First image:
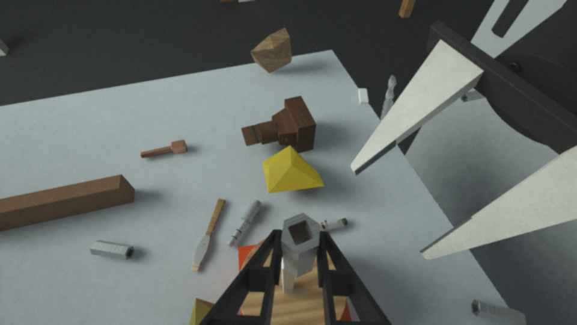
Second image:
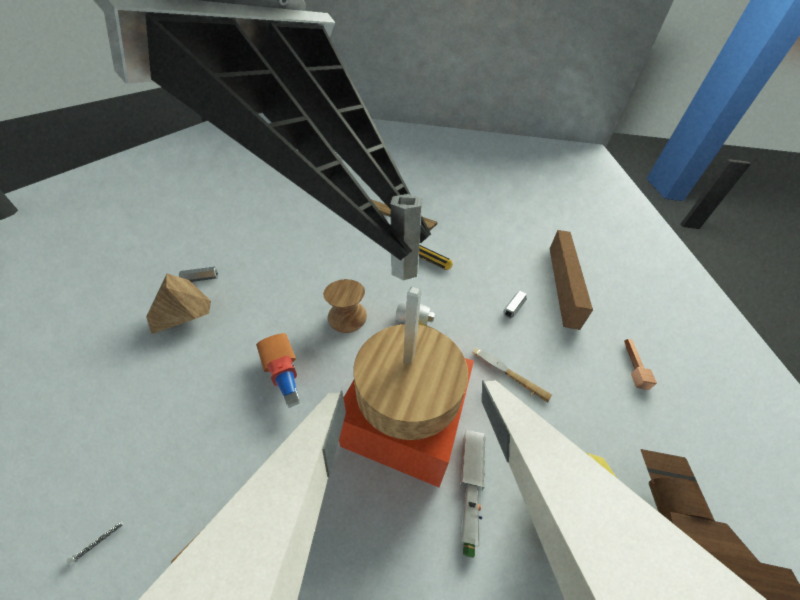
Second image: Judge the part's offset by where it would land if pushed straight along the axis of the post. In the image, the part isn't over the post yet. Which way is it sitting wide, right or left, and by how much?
Left, 5.3 mm
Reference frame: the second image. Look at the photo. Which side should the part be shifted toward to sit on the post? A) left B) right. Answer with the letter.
B
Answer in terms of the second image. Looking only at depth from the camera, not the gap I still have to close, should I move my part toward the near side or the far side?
Toward the far side.
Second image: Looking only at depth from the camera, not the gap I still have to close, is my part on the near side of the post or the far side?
It's on the near side.
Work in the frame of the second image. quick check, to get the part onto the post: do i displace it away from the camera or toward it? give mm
away from the camera, 2.4 mm
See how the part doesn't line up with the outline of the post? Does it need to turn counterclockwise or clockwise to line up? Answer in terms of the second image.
clockwise
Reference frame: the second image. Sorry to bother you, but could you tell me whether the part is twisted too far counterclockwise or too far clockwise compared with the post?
Counterclockwise
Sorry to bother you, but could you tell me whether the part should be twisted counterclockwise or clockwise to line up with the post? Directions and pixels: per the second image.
Clockwise
